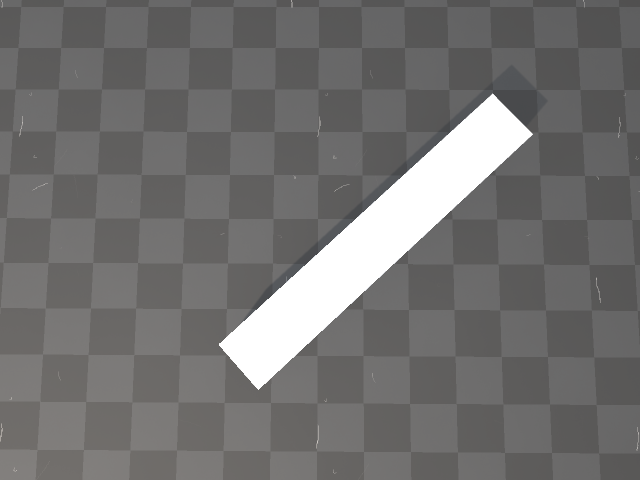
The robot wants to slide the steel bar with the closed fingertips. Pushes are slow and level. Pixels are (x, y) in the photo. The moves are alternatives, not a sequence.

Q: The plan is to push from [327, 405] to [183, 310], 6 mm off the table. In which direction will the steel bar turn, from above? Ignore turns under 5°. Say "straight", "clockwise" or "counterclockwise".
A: clockwise

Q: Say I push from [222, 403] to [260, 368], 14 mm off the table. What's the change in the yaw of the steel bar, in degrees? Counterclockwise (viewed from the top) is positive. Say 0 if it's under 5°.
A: 0

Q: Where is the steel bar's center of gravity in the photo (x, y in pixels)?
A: [374, 239]

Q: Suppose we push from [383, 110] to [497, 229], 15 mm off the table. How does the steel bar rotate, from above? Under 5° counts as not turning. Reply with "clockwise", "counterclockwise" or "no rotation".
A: clockwise

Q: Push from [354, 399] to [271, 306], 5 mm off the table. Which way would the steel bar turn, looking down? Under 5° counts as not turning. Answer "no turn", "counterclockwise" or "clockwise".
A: clockwise

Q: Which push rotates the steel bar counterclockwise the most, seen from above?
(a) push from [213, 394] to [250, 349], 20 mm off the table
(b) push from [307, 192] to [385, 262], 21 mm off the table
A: (b)
